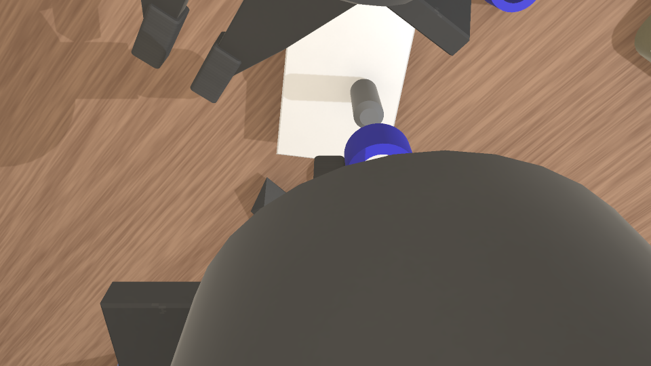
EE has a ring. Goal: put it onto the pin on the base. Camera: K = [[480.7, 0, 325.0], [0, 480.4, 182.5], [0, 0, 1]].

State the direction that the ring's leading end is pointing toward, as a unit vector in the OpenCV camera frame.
[0.00, -0.48, 0.87]

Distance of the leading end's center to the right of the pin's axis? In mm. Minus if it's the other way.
0.0

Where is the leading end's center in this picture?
(377, 153)

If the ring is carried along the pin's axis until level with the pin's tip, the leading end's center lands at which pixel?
(370, 122)

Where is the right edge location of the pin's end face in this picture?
(378, 115)

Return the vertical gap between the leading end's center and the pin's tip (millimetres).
24.0 mm

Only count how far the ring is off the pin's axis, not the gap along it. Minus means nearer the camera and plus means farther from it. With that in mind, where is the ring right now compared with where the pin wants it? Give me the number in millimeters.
+1.9 mm

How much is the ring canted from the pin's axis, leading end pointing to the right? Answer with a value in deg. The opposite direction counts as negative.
0
